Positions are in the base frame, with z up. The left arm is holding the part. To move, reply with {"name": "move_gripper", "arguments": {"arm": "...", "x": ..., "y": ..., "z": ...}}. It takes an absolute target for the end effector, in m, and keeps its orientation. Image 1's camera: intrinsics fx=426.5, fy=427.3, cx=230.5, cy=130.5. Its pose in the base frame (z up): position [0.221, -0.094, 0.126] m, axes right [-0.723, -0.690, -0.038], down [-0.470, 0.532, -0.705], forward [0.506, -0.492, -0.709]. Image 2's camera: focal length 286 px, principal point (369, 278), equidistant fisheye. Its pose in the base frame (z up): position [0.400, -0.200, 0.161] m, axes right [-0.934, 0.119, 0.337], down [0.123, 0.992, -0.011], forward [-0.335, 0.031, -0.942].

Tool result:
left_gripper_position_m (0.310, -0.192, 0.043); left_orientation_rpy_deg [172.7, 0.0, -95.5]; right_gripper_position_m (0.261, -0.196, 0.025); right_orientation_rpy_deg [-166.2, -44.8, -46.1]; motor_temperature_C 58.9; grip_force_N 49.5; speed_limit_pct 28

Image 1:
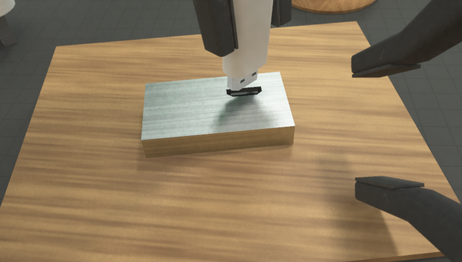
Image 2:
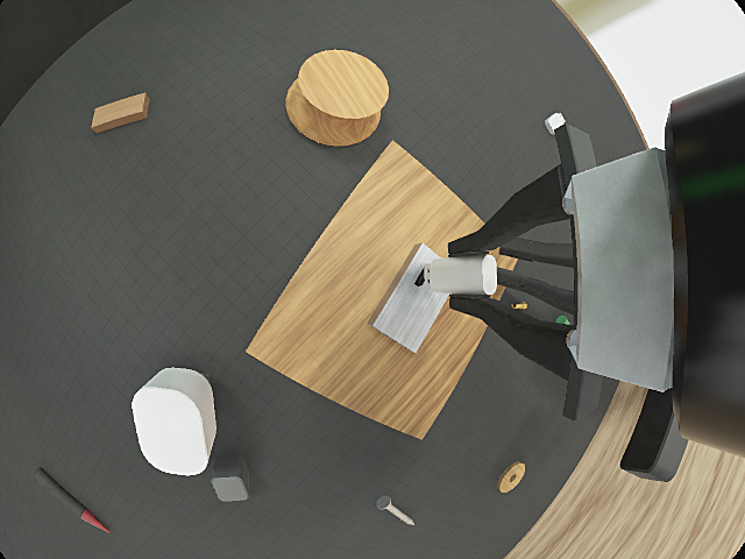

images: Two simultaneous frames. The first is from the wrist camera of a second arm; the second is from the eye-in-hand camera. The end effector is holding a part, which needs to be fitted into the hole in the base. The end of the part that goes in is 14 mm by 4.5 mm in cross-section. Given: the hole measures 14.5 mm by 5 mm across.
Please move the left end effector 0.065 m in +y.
{"name": "move_gripper", "arguments": {"arm": "left", "x": 0.310, "y": -0.127, "z": 0.043}}
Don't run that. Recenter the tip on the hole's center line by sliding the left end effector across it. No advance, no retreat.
{"name": "move_gripper", "arguments": {"arm": "left", "x": 0.310, "y": -0.192, "z": 0.043}}
